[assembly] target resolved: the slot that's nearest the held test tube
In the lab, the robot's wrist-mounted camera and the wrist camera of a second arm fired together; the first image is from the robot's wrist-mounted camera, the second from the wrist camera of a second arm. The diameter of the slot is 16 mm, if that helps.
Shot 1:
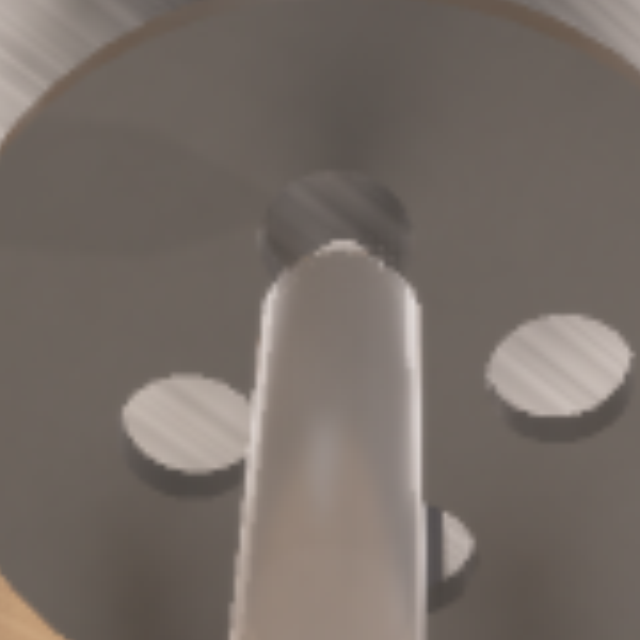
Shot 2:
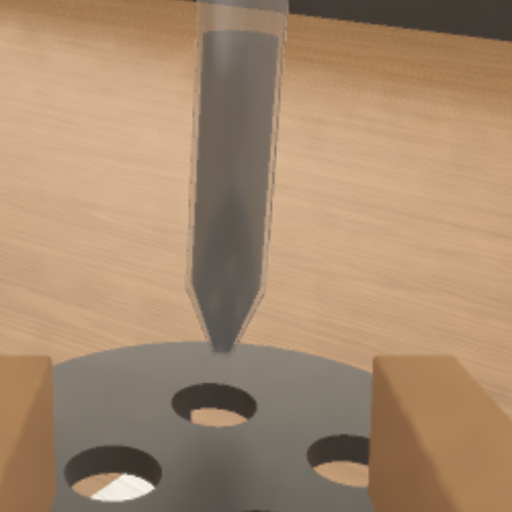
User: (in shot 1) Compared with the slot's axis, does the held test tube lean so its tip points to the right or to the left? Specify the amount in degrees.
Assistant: 0°

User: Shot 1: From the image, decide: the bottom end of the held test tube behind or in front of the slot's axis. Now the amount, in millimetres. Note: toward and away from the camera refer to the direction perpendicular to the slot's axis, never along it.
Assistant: 3 mm in front

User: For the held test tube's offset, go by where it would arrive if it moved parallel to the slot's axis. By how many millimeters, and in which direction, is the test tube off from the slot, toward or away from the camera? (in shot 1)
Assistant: 3 mm toward the camera
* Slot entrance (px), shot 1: (336, 242)
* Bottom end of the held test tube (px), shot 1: (343, 256)
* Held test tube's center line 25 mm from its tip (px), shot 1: (338, 386)
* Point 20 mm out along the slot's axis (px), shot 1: (332, 339)
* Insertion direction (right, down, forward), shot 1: [0.02, -0.60, 0.80]
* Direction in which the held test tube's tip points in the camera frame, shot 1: [0.02, -0.60, 0.80]
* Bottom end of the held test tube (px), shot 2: (221, 353)
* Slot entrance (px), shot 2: (214, 404)
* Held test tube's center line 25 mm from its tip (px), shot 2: (229, 227)
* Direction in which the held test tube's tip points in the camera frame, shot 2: [-0.04, 0.94, 0.33]
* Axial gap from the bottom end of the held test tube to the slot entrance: 9 mm
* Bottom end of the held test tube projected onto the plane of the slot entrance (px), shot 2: (219, 396)
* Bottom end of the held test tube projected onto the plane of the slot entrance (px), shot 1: (345, 215)

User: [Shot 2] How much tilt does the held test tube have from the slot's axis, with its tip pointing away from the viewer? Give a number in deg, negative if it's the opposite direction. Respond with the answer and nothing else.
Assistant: 0
